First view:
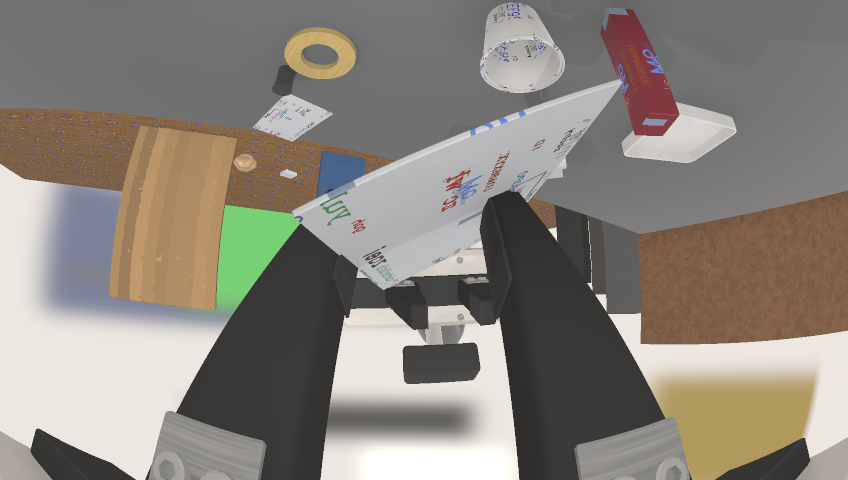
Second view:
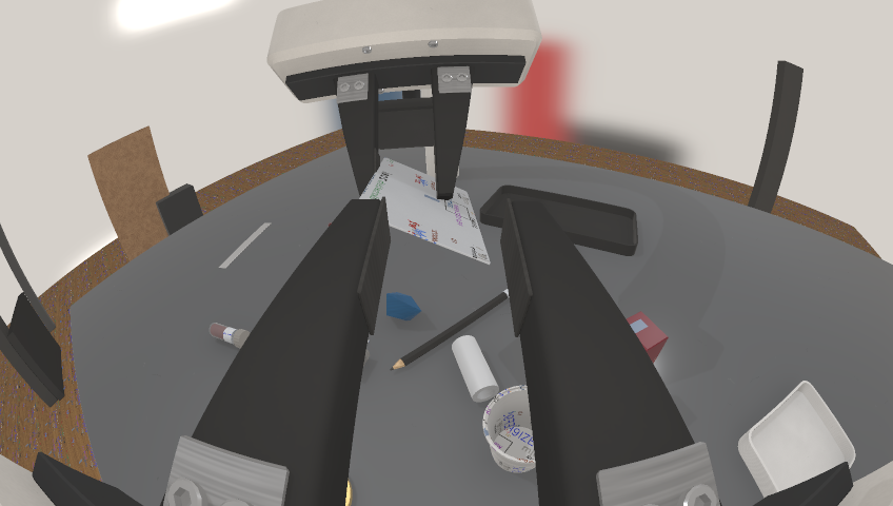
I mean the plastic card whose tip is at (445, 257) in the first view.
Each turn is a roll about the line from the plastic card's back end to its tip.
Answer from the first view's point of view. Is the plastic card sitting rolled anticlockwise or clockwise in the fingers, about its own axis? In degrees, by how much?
27.5 degrees anticlockwise
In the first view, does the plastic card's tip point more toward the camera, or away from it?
Away
